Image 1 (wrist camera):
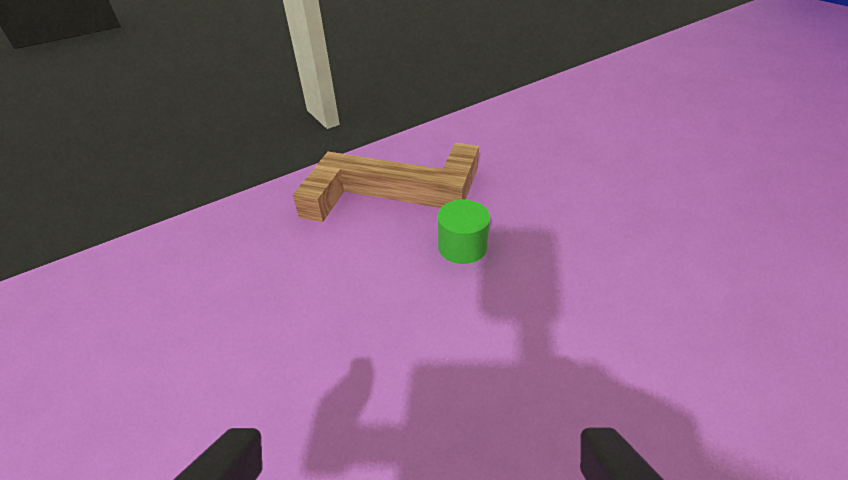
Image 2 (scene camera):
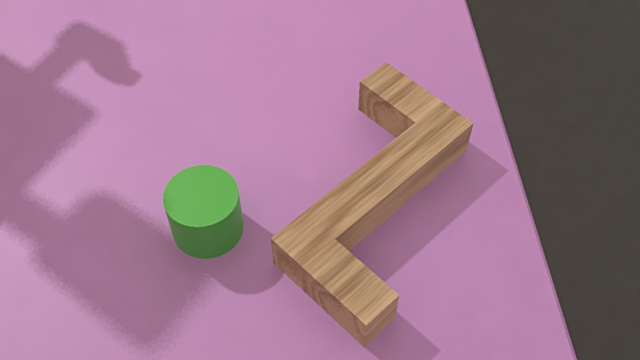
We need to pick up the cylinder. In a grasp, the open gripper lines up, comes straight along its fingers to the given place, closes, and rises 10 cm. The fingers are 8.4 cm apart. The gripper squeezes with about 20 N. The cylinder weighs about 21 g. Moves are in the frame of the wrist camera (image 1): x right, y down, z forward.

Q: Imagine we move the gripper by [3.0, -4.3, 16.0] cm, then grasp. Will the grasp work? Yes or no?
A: No

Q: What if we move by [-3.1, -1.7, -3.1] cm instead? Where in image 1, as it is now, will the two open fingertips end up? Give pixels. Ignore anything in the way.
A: [53, 439] and [474, 439]
